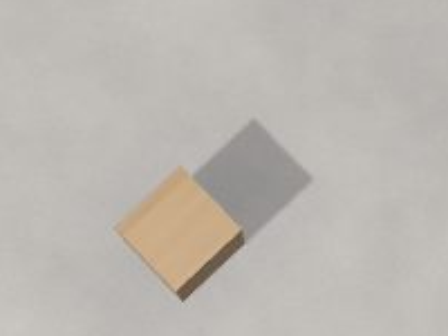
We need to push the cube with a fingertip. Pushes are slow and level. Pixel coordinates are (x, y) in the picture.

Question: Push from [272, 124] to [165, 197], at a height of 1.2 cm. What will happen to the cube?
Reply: It slides, and turns counterclockwise by about 30° (seen from above).
